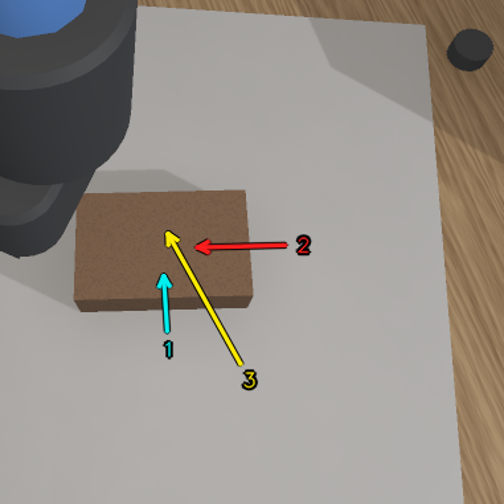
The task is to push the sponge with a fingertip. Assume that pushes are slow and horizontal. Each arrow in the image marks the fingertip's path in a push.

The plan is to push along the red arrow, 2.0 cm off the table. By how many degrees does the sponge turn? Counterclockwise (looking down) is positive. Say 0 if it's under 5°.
0
